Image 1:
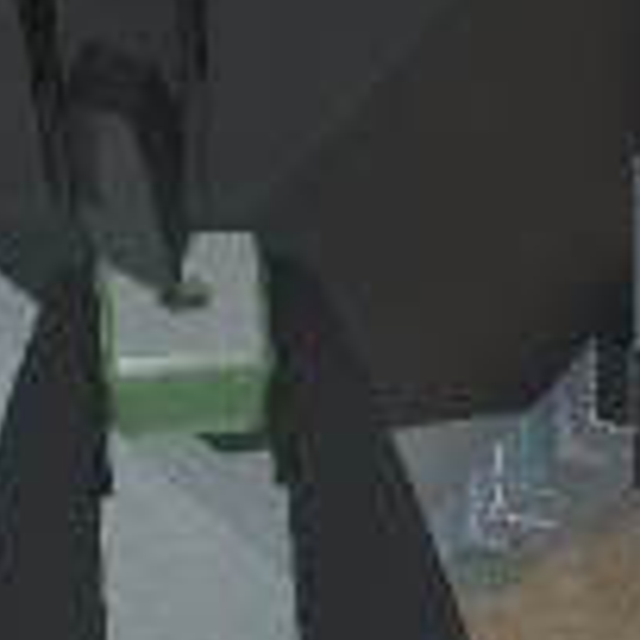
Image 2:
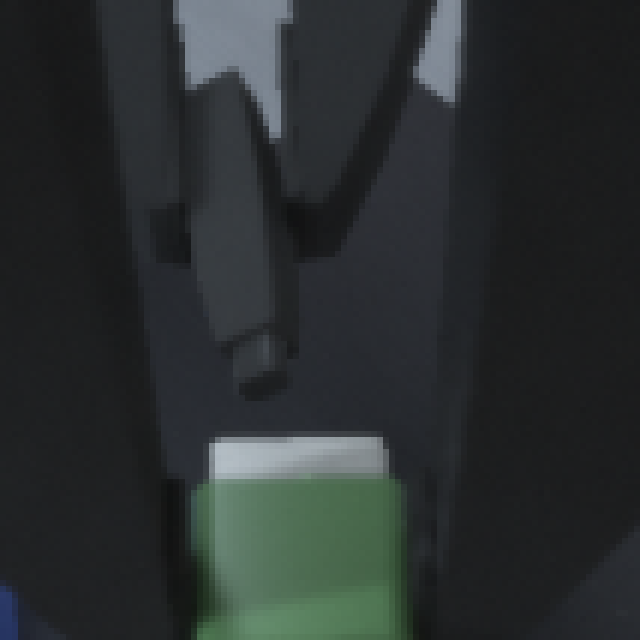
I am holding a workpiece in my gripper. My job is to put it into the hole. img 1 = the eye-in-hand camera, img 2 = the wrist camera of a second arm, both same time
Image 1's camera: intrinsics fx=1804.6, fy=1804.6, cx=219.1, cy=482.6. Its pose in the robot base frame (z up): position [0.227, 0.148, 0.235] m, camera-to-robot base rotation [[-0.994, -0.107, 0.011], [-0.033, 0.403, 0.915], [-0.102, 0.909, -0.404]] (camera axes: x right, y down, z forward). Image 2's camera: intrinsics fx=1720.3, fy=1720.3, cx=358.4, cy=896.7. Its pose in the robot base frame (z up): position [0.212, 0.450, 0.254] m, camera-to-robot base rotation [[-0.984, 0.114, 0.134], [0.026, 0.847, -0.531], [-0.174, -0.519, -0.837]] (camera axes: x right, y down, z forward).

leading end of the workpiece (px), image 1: (157, 273)
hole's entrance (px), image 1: (184, 294)
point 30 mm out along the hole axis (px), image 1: (185, 173)
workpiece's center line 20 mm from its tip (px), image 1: (136, 191)
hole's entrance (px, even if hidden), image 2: (299, 487)
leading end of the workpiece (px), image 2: (264, 385)
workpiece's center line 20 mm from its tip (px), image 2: (242, 239)
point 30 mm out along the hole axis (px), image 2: (290, 260)
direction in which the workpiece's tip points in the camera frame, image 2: [0.14, 0.90, -0.42]
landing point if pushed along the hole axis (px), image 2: (266, 474)
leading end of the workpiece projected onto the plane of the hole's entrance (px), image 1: (158, 313)
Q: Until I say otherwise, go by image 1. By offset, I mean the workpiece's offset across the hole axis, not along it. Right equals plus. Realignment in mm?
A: 3.0 mm
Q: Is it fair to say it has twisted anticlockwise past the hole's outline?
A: No
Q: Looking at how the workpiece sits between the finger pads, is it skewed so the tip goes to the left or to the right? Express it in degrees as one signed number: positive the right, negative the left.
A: 5
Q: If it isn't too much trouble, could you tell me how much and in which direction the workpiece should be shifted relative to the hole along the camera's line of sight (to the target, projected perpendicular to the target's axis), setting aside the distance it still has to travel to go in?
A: 2.3 mm away from the camera
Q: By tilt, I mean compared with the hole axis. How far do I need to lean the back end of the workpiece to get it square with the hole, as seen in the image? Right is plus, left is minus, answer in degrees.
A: 5°
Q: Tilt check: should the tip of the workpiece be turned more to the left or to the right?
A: left
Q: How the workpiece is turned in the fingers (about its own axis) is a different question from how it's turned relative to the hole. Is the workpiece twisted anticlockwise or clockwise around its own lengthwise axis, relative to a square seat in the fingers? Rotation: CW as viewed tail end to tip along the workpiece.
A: clockwise
